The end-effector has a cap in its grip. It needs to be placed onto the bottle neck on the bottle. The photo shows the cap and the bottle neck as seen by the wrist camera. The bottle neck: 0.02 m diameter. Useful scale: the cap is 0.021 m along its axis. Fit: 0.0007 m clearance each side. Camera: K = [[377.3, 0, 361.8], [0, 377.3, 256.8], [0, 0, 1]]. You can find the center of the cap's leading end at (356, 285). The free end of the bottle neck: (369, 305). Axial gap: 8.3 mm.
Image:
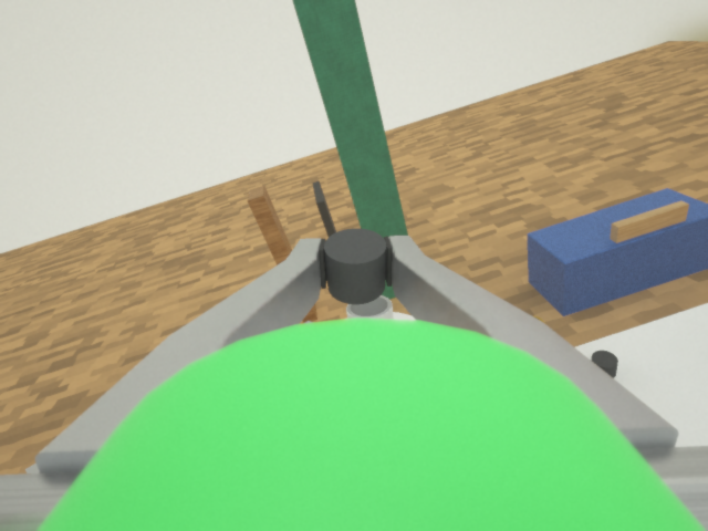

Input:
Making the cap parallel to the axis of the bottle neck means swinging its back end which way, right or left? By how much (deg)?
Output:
left, 5°
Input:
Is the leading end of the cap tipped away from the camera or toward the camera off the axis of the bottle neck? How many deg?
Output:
away, 12°
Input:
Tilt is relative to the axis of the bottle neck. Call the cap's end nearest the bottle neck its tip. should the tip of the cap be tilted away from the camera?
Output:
no
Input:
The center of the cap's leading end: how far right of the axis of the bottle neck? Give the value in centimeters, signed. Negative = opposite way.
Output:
-0.4
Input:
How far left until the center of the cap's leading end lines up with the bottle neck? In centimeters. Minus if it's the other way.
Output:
-0.4
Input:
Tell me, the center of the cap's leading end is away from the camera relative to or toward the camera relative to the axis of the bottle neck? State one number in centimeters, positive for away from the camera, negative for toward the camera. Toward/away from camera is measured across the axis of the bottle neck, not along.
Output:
0.5
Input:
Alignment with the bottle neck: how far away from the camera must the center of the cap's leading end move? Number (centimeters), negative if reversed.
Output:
-0.5
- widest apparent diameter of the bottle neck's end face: 44 px
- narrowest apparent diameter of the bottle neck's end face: 23 px
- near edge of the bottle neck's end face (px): (371, 318)
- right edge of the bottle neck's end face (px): (390, 302)
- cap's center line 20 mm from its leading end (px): (355, 247)
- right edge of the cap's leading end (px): (384, 283)
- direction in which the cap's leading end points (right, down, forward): [0.02, 0.80, 0.59]
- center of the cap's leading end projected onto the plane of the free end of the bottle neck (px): (358, 301)
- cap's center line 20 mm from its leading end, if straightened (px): (350, 242)
